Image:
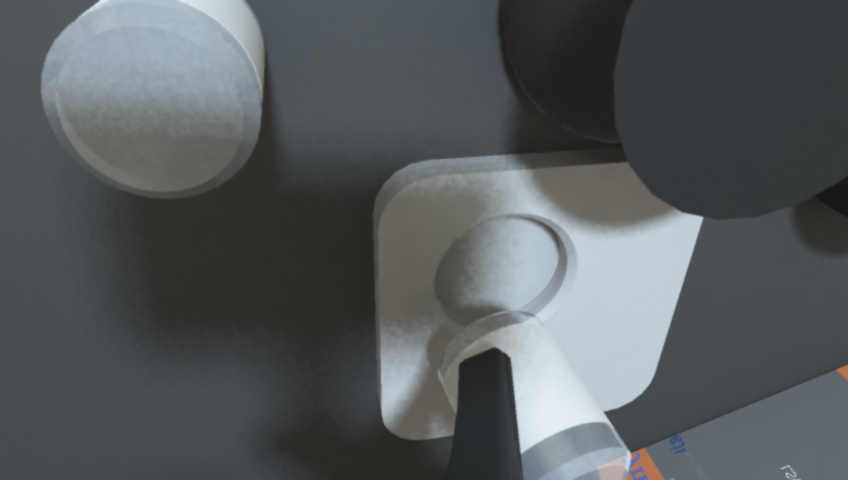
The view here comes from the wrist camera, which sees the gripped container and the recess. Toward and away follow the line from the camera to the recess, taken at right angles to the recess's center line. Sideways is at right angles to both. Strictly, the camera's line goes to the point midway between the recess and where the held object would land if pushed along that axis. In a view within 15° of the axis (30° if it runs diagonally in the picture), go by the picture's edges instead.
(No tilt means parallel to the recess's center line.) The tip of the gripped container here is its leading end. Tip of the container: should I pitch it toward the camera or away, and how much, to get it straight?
Away, 13°
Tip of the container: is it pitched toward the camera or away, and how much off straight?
Toward, 13°
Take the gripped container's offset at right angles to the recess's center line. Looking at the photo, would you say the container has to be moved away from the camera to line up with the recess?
No
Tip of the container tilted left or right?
Left
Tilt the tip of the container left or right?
Right
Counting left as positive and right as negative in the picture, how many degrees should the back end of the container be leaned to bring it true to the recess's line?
4°
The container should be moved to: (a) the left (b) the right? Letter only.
b
